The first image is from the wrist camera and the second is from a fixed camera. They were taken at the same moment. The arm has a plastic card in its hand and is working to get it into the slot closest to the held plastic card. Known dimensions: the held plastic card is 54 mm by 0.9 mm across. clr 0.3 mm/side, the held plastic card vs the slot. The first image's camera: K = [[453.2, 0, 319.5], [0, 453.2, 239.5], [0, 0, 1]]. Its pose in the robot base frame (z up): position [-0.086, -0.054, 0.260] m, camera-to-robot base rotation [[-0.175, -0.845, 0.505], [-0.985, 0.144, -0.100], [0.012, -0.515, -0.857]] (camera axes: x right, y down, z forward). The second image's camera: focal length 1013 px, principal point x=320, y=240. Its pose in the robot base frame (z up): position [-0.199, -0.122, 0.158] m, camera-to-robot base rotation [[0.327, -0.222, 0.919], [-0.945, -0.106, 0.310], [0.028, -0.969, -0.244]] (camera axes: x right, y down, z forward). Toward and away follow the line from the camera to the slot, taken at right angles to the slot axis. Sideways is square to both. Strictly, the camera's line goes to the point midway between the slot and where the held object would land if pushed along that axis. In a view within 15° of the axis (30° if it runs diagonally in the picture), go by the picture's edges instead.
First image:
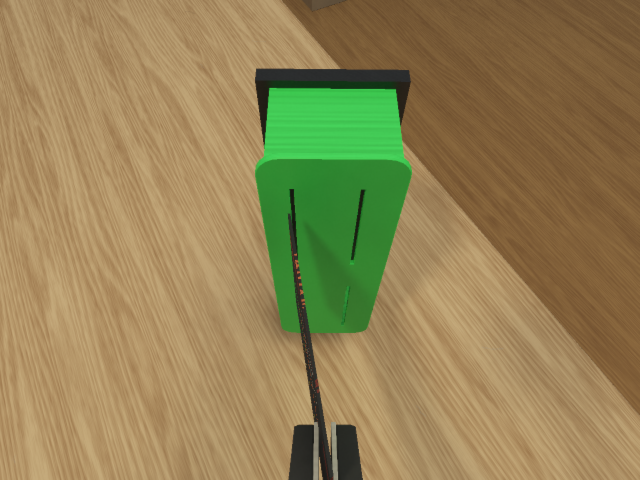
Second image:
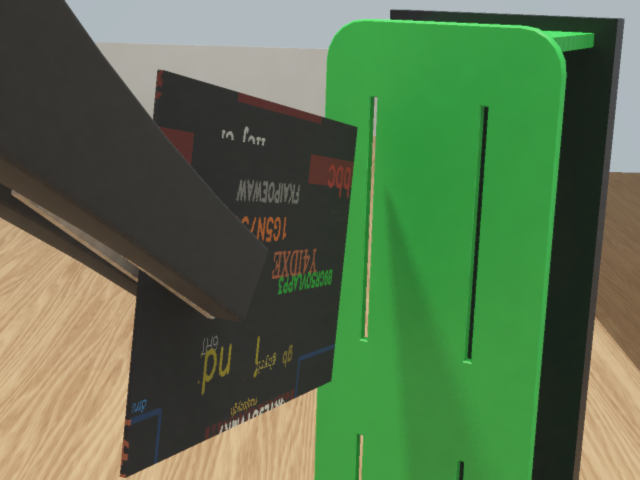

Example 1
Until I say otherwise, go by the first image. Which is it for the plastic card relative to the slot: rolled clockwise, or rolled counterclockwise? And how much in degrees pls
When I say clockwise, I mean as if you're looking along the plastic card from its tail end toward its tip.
1° counterclockwise
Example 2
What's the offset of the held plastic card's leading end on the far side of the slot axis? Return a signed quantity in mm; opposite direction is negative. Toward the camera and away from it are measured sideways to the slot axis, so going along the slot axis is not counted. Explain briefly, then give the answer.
The first image: tip at x=293, y=262, slot at x=294, y=231
The second image: tip at x=342, y=254, slot at x=368, y=222
Let g be the gap along the axis, d the offset away from the first image's camera, and s the offset to the right in the first image
s ≈ 0.1 mm
In the first image it looks 12.2 mm out along the axis: 0.85 g + 0.53 d = 12.2
In the second image it looks 4.3 mm across the axis (down is positive): 0.86 d + 0.51 s = 4.3
Solving: g = 11.3 mm, d = 4.9 mm
Final answer: 4.9
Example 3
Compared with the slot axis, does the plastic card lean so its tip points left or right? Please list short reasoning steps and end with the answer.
Tip at x=293, y=262
50 mm back along its center line: x=311, y=380
If it were straight, that would be at x=289, y=393
The difference has a component of 21.9 px right
At about 3.04 px/mm, that's 21.9 / 3.04 = 7.2 mm
Its tail end leans asin(7.2 / 50) = 8° that way, so its tip points left
Final answer: left
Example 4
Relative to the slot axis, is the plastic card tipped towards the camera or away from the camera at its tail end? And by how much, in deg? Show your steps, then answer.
If it were straight, the plastic card would be seen about 62° from end-on
It's seen about 50° from end-on
Its tail end leans 62 - 50 = 12° towards the camera, so its tip points away from the camera
Final answer: 12° towards
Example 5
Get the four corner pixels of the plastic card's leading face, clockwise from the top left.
x=287, y=216, x=290, y=215, x=297, y=299, x=295, y=300
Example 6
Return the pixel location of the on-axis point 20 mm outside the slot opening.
x=292, y=276
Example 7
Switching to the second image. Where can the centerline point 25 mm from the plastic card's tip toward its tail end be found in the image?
x=301, y=259
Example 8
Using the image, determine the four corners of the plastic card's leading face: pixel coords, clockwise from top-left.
x=353, y=133, x=357, y=133, x=332, y=374, x=328, y=374
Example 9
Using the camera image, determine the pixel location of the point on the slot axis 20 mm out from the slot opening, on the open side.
x=324, y=240
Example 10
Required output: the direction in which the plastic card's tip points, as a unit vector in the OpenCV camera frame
[0.33, -0.02, 0.94]
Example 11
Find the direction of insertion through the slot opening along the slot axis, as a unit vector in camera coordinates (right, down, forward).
[0.49, -0.20, 0.85]
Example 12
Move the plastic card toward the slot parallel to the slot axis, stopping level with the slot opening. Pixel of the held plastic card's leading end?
x=366, y=243
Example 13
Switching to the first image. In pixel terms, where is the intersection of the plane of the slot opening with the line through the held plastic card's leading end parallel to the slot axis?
x=294, y=237
